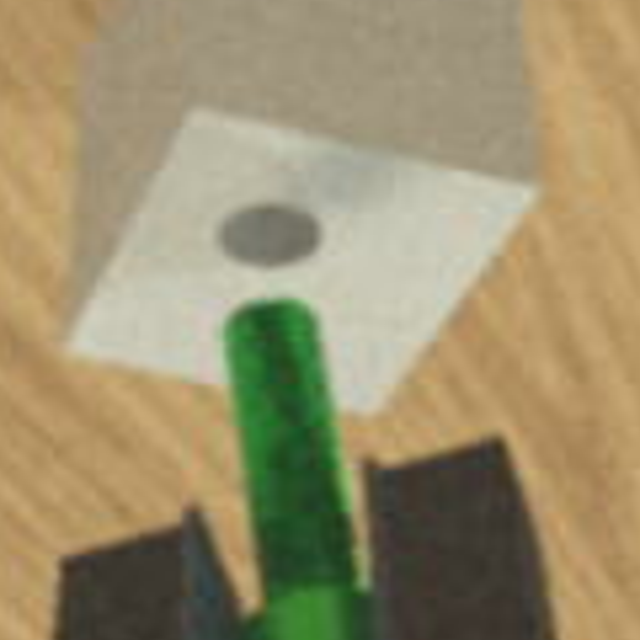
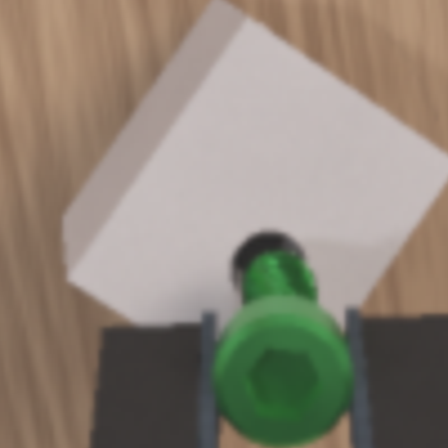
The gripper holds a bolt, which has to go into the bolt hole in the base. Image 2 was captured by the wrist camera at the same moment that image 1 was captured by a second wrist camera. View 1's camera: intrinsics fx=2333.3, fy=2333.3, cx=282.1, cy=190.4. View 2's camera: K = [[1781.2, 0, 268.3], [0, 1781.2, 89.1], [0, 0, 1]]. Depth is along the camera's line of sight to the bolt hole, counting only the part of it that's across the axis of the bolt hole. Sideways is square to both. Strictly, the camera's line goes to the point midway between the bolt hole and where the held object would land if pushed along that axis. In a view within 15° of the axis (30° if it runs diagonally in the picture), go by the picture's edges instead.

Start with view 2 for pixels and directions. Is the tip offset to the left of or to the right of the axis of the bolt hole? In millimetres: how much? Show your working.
Tip at (279, 286), bolt hole at (268, 269)
Gap along the axis ≈ 8.6 mm
Pushed straight in, it lands at (268, 268)
Its miss has a component of 0.6 px to the right
Scale that way ≈ 8.96 px/mm
Offset = 0.6 / 8.96 = 0.1 mm
Final answer: Right, 0.1 mm
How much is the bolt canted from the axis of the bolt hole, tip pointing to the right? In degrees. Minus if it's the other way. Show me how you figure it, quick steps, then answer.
Tip at (279, 286)
30 mm back along its center line: (282, 367)
If it were straight, that would be at (325, 364)
The difference has a component of 38.8 px to the left
At about 11.08 px/mm, that's 38.8 / 11.08 = 3.5 mm
Its back end leans asin(3.5 / 30) = 7° that way, so its tip points to the right
Final answer: 7
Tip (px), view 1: (270, 324)
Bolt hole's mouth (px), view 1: (269, 236)
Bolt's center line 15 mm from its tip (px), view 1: (295, 482)
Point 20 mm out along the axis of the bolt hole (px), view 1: (269, 446)
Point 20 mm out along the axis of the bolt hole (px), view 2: (295, 314)
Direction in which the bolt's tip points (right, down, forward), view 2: [0.00, -0.14, 0.99]
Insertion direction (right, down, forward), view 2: [-0.13, -0.13, 0.98]
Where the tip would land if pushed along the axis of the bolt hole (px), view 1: (270, 237)
